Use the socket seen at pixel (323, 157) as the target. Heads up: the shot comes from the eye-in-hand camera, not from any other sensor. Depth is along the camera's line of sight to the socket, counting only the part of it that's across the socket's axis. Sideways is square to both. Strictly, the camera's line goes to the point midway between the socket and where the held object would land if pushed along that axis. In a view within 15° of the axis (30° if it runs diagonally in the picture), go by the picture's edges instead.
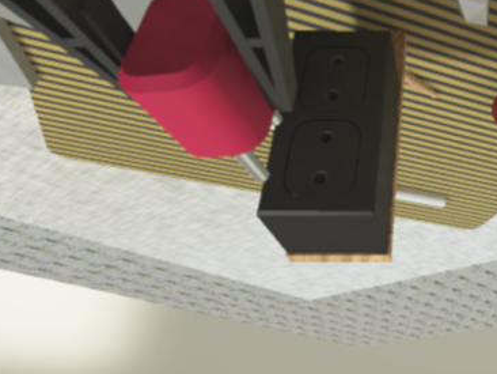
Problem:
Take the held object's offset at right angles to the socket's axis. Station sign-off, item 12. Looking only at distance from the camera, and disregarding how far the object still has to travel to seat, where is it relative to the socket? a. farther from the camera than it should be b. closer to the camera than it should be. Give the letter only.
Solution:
b

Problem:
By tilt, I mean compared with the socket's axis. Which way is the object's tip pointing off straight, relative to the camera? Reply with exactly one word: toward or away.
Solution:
toward

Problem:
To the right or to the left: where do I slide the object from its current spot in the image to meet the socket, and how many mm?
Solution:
To the right, 14.3 mm

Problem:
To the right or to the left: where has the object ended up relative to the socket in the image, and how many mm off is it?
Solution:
To the left, 14.3 mm

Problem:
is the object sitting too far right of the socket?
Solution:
no

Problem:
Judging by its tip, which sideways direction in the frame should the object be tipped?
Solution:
Left

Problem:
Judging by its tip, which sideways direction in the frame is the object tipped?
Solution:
Right
